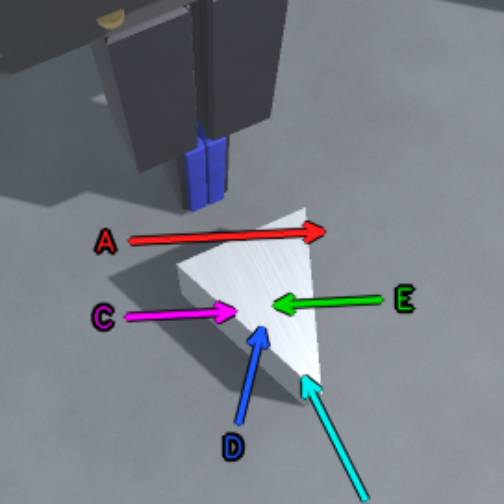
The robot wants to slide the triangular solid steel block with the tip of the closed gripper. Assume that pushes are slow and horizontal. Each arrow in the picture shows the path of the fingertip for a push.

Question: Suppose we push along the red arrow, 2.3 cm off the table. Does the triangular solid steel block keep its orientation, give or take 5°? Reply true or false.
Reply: false
